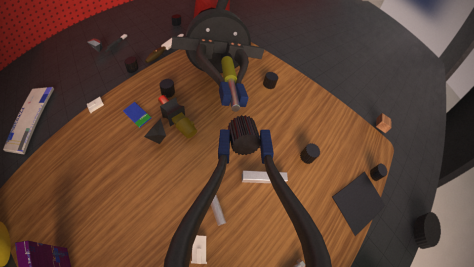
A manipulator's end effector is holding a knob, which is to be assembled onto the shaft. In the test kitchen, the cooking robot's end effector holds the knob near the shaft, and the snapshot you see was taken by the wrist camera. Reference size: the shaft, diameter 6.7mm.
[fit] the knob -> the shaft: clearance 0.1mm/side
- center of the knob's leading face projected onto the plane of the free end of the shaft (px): [238, 111]
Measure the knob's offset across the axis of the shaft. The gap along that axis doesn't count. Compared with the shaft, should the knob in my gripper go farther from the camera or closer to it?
It should go closer to the camera.
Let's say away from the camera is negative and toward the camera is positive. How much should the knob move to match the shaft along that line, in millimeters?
+3.1 mm
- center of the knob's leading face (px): [241, 126]
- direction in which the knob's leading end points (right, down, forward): [-0.17, -0.69, 0.71]
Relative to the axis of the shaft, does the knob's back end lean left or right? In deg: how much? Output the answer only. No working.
right, 3°
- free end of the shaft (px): [235, 108]
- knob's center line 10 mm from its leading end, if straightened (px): [243, 136]
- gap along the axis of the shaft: 16.5 mm
